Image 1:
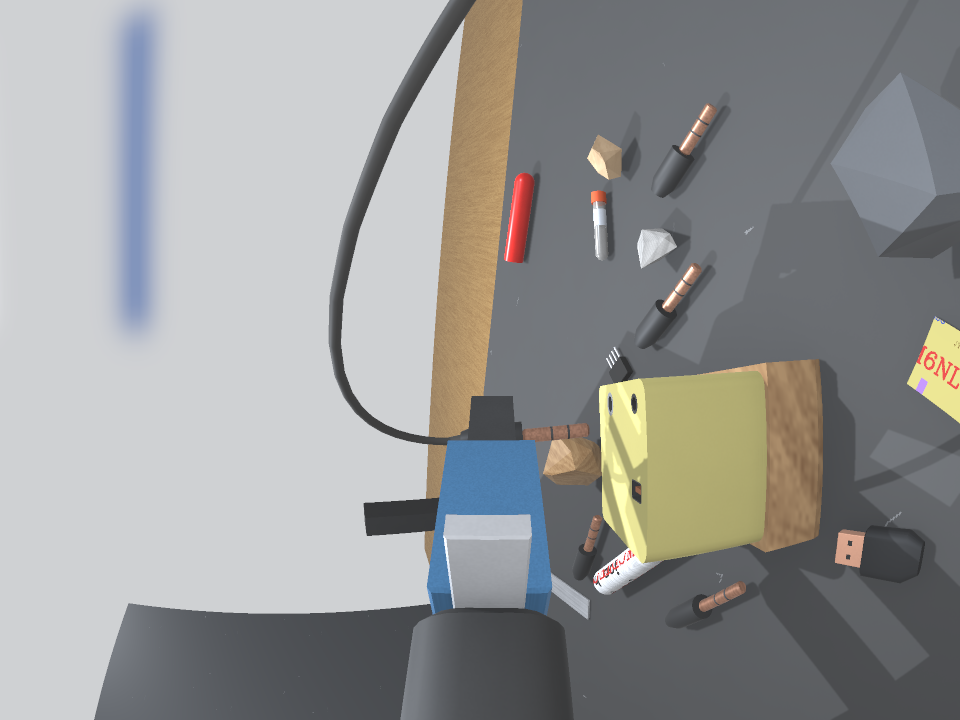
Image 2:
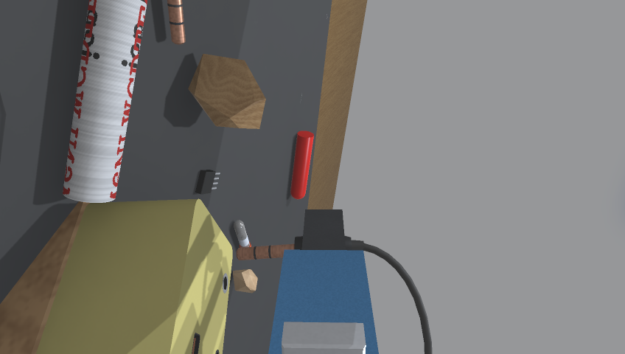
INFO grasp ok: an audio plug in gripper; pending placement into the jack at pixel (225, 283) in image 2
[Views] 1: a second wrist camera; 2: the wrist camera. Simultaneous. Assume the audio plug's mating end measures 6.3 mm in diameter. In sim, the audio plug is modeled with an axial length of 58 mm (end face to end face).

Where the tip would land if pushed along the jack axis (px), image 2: [222, 254]
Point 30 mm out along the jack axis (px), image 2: [283, 281]
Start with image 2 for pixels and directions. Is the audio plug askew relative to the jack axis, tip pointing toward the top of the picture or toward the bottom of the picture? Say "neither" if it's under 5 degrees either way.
neither
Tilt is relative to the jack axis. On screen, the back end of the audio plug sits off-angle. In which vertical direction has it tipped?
Up
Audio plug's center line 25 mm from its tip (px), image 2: [286, 250]
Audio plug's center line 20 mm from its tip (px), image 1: [544, 434]
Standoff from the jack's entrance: 7.8 mm
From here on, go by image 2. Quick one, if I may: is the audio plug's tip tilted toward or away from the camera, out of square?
Away
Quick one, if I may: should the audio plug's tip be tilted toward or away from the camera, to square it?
Toward
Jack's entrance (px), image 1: [610, 404]
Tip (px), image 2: [237, 254]
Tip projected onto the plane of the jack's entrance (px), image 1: [605, 428]
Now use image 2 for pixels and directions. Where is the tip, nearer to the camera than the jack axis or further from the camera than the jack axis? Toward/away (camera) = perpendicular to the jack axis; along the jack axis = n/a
Nearer
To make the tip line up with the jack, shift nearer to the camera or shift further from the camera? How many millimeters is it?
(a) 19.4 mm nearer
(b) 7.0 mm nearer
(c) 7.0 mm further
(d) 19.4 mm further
c
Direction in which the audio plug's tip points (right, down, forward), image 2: [-0.99, 0.08, 0.07]
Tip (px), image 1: [588, 429]
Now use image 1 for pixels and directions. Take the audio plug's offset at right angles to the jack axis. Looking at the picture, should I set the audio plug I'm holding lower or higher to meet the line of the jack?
higher
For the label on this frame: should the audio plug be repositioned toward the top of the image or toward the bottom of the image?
Top
